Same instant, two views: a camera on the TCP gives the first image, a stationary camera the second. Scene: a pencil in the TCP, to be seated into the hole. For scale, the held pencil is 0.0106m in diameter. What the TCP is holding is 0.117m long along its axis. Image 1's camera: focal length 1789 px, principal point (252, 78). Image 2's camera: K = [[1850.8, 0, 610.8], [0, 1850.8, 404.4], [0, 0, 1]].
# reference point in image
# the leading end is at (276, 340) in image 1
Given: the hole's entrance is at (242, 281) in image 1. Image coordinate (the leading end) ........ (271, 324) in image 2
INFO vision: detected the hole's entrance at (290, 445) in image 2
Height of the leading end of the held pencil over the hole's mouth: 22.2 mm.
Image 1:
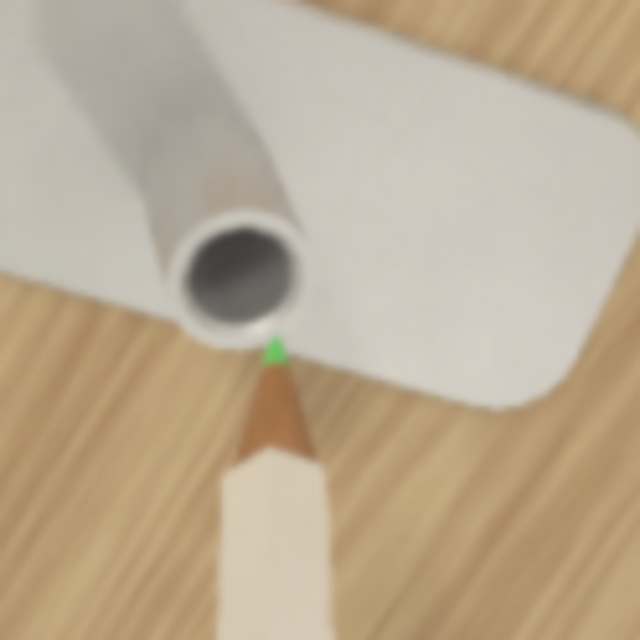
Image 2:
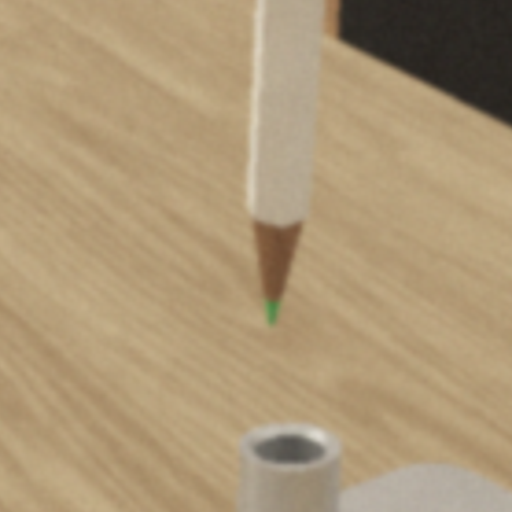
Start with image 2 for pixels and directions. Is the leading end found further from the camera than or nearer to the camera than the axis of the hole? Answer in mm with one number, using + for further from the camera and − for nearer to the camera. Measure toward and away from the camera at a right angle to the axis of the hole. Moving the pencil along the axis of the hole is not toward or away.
+2.1

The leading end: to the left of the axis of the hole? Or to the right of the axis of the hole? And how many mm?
Left, 3.7 mm

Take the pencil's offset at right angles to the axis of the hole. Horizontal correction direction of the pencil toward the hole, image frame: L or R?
R

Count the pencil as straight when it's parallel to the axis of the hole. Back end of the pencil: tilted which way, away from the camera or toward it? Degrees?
Toward the camera, 12°

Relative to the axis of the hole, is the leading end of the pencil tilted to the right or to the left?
Left

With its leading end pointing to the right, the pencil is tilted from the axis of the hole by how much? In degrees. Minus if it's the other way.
-2
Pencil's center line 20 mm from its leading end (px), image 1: (276, 467)
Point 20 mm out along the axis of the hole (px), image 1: (271, 366)
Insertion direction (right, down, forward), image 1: [-0.16, -0.34, 0.93]
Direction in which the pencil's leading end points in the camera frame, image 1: [0.01, -0.47, 0.88]
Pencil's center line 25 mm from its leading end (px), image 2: (278, 201)
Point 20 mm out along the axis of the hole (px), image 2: (292, 342)
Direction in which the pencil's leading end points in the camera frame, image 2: [-0.16, 0.78, 0.60]
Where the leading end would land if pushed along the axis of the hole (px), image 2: (269, 439)
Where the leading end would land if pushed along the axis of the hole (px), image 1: (242, 247)
